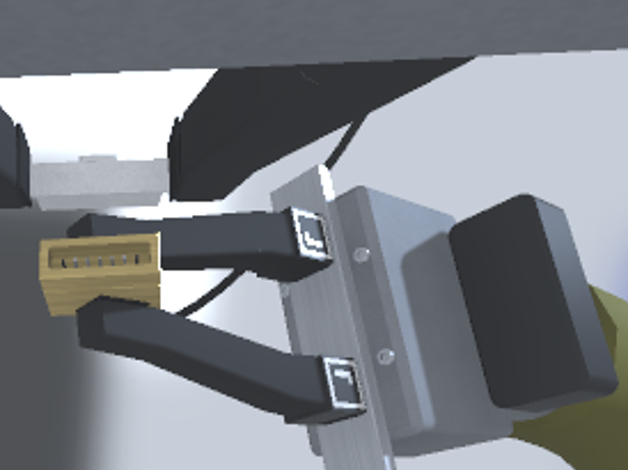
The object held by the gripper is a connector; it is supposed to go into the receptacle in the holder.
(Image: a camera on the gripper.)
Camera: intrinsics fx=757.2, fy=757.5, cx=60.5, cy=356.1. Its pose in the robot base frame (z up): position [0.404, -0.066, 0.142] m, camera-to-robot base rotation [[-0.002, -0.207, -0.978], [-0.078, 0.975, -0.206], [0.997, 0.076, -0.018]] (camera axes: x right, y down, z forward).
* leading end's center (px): (99, 195)
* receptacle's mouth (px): (99, 255)
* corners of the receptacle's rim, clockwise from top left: (48, 247), (150, 241), (151, 263), (48, 269)
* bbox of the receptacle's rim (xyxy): [48, 241, 151, 269]
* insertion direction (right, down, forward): [0.12, 0.35, 0.93]
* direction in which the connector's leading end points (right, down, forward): [0.06, 0.01, 1.00]
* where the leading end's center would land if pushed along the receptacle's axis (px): (108, 263)
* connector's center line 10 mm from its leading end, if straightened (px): (96, 166)

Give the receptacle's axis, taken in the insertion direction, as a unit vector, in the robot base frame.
[-0.98, 0.14, 0.12]

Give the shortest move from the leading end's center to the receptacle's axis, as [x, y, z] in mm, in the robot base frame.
[-0.6, -2.1, -2.2]

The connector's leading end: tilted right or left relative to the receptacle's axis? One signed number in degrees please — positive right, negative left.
-1

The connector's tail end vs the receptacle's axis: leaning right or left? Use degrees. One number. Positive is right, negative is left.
1

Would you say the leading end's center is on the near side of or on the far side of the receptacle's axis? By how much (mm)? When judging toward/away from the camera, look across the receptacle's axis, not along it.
2.5 mm to the near side

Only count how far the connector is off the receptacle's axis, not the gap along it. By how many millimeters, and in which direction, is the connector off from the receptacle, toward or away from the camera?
2.5 mm toward the camera

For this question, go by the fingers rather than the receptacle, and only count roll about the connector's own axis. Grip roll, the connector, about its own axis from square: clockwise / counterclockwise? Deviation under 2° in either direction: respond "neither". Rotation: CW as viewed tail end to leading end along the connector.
neither

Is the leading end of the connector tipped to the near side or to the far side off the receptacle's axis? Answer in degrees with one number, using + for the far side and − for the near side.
20

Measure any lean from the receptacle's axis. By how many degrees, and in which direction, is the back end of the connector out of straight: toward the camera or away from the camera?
20°, toward the camera
